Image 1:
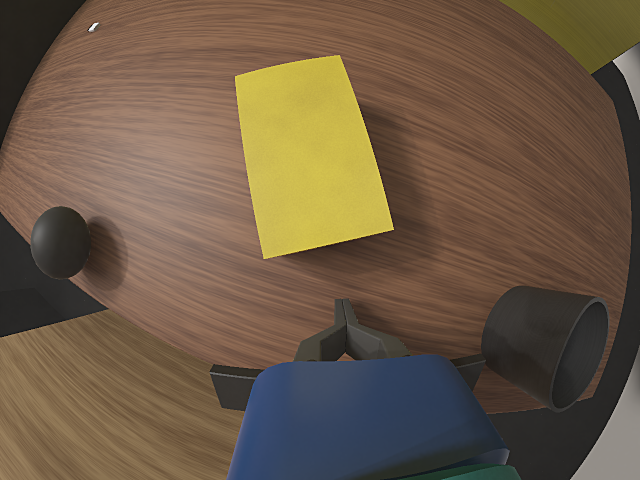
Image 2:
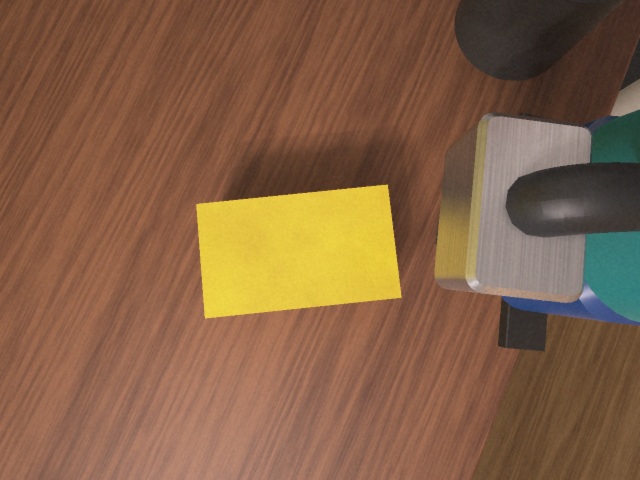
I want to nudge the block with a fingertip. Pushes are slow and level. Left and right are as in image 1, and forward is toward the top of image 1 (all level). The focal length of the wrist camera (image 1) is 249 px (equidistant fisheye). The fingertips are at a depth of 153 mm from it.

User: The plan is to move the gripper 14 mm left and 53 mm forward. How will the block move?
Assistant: It slides along with almost no turn.
